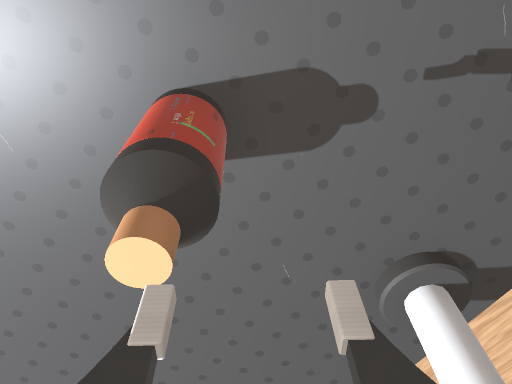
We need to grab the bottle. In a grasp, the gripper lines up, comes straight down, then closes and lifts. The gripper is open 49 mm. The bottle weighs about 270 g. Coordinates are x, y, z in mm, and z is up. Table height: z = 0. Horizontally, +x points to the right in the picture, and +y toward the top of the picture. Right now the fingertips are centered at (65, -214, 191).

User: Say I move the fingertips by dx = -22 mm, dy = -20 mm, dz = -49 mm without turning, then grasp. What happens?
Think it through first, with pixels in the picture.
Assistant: Open fingertips: (148, 247) and (254, 244)
Their height above the table: 142 mm
Way in: a finger hits the bottle at (120, 276).
Answer: A finger hits the bottle on the way in.

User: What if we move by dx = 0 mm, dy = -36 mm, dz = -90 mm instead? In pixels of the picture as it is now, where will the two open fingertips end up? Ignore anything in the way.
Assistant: (206, 222) and (291, 221)

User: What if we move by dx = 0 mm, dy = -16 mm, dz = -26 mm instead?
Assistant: (189, 272) and (310, 269)

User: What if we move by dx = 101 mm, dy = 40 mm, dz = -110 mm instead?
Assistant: (392, 80) and (484, 79)

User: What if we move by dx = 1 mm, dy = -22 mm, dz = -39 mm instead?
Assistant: (196, 264) and (306, 262)

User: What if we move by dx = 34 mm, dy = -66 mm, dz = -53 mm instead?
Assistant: (268, 308) and (359, 306)

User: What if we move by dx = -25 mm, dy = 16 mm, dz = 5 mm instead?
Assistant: (82, 266) and (249, 262)

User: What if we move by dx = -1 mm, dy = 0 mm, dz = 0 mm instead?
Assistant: (172, 292) and (321, 288)

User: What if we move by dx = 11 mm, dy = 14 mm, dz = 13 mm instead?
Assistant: (202, 287) and (376, 283)
